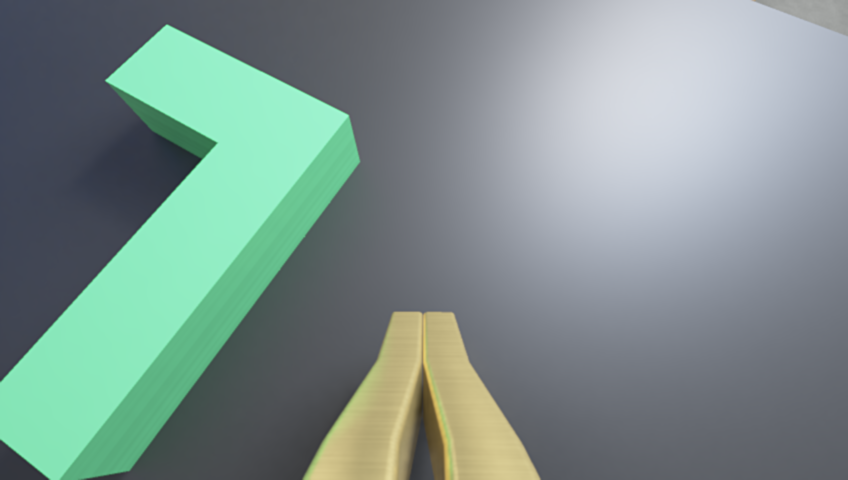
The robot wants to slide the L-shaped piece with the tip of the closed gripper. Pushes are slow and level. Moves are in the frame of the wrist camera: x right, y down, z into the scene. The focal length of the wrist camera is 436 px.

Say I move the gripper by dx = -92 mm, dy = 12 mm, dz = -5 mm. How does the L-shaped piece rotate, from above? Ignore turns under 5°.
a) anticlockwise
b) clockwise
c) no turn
b

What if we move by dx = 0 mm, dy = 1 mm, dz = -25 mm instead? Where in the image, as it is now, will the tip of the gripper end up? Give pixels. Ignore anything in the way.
(422, 378)

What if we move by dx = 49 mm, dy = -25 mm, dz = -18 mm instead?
(671, 237)
